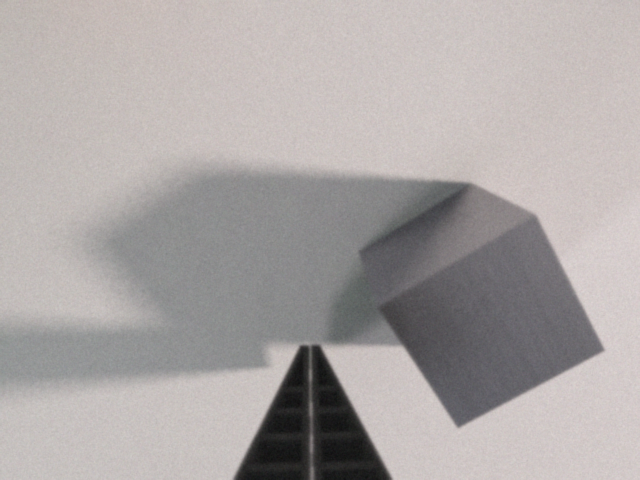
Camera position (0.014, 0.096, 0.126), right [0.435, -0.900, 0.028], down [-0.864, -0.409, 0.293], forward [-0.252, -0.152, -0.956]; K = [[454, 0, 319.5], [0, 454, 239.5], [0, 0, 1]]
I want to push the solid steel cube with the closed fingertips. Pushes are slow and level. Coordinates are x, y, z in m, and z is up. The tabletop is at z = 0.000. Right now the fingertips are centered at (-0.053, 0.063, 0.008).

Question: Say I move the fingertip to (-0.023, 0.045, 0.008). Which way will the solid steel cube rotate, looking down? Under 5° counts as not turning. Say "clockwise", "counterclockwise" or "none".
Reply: none

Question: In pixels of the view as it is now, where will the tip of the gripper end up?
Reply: (410, 304)

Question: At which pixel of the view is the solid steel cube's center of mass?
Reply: (465, 294)
